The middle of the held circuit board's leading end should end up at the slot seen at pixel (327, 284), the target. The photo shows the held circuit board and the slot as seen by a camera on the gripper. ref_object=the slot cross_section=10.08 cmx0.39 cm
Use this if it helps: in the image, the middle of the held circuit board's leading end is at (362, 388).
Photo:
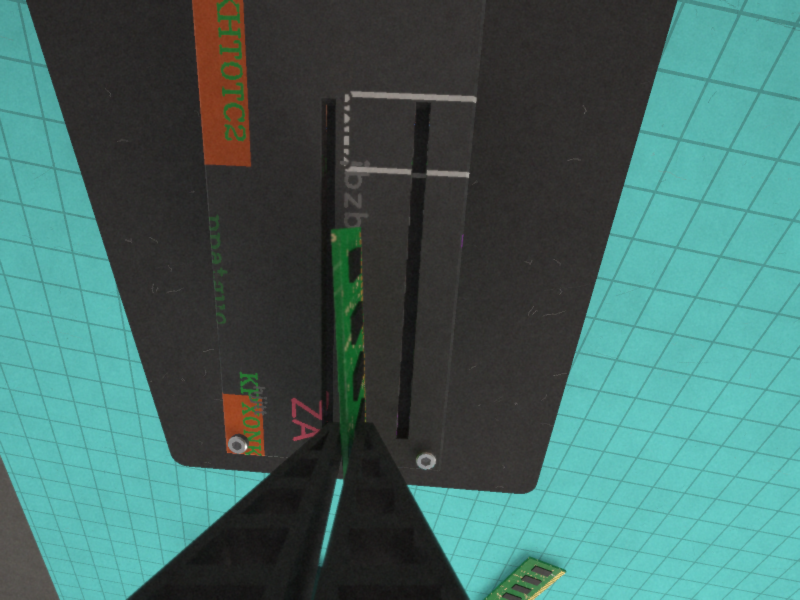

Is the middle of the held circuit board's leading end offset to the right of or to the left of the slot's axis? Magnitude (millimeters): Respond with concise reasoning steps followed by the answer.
Leading end at (362, 388), slot at (327, 284)
Gap along the axis ≈ 2.4 mm
Pushed straight in, it lands at (364, 384)
Its miss has a component of 32.5 px to the right
Scale that way ≈ 3.19 px/mm
Offset = 32.5 / 3.19 = 10.2 mm
=> Right, 10.2 mm
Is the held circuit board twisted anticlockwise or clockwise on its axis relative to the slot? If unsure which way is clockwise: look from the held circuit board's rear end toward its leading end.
Anticlockwise
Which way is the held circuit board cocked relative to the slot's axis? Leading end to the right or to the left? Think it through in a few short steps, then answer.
Leading end at (362, 388)
30 mm back along its center line: (347, 454)
If it were straight, that would be at (340, 453)
The difference has a component of 6.9 px to the right
At about 4.42 px/mm, that's 6.9 / 4.42 = 1.6 mm
Its rear end leans asin(1.6 / 30) = 3° that way, so its leading end points to the left
=> Left
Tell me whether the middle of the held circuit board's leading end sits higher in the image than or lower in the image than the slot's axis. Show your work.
Leading end at (362, 388), slot at (327, 284)
Gap along the axis ≈ 2.4 mm
Pushed straight in, it lands at (364, 384)
Its miss has a component of 99.0 px toward the bottom of the picture
Scale that way ≈ 3.06 px/mm
Offset = 99.0 / 3.06 = 32.4 mm
=> Lower
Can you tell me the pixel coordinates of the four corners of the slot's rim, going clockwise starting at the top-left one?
(321, 99), (335, 100), (332, 431), (321, 431)
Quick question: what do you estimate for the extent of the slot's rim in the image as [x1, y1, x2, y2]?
[321, 99, 335, 431]
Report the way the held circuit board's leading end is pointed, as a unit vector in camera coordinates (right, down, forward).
[0.00, -0.23, 0.97]
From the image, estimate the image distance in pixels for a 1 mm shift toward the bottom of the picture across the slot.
3.3
